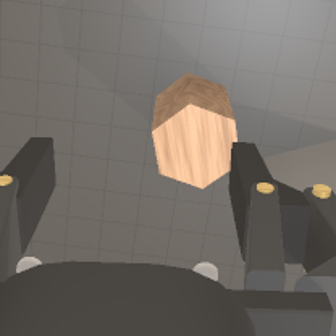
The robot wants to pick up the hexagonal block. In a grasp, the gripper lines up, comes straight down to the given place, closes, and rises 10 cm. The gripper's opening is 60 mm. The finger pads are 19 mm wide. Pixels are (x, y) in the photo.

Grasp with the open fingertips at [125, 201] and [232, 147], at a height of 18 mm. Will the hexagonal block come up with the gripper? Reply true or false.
false
